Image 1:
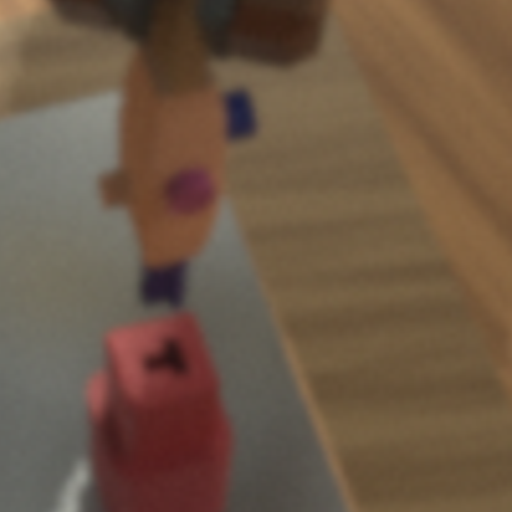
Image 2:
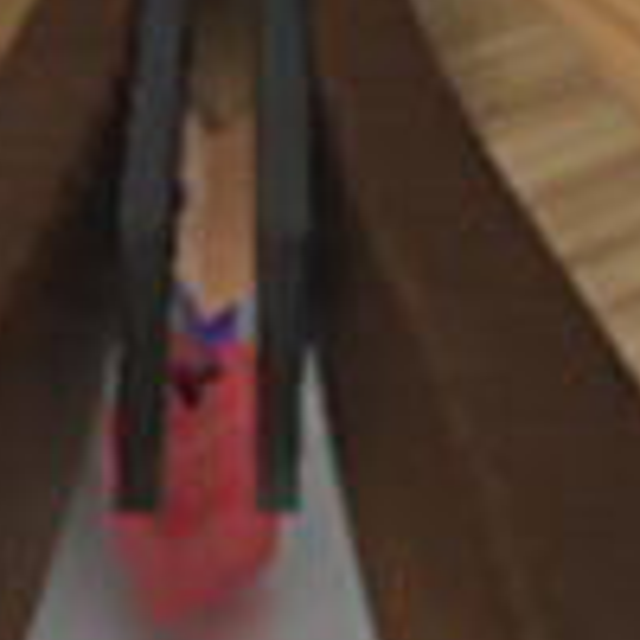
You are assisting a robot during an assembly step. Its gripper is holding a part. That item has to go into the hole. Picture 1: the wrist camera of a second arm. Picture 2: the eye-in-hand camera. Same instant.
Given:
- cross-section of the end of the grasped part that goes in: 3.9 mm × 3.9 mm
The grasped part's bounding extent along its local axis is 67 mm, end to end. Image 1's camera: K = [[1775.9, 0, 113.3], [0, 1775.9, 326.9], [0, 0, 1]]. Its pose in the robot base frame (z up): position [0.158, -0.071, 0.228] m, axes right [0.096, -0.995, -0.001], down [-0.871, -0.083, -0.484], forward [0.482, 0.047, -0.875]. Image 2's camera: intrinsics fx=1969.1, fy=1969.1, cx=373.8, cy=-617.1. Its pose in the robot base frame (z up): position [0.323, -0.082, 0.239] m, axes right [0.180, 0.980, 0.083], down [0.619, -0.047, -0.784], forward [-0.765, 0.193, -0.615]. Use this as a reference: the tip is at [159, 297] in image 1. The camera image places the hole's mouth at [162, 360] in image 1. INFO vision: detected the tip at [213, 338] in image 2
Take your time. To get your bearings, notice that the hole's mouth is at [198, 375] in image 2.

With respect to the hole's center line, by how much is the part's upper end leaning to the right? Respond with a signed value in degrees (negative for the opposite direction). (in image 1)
1
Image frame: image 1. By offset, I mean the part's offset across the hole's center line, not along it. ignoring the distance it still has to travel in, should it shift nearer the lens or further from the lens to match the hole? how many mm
nearer the lens, 1.8 mm
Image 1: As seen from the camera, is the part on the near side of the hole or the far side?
far
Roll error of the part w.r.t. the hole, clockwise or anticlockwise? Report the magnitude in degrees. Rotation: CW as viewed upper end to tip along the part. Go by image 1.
Hard to tell from this view: probably between 27° clockwise and 6° anticlockwise. A closer look or another angle would help.
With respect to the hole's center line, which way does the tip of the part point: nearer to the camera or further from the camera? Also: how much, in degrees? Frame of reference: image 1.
0°
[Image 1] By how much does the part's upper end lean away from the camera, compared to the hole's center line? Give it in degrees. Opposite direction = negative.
0
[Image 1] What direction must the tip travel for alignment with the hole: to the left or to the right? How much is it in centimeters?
Right, 0.06 cm
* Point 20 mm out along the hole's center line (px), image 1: [167, 259]
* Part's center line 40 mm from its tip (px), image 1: [179, 42]
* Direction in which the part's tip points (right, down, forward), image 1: [-0.02, 0.49, 0.87]
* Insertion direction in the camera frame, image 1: [0.00, 0.48, 0.88]
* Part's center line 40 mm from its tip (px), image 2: [222, 67]
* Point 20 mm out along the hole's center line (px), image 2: [205, 257]
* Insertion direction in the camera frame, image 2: [-0.08, 0.78, 0.61]
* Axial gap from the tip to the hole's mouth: 0.98 cm
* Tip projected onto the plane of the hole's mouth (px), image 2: [209, 394]
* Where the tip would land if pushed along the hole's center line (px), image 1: [157, 344]
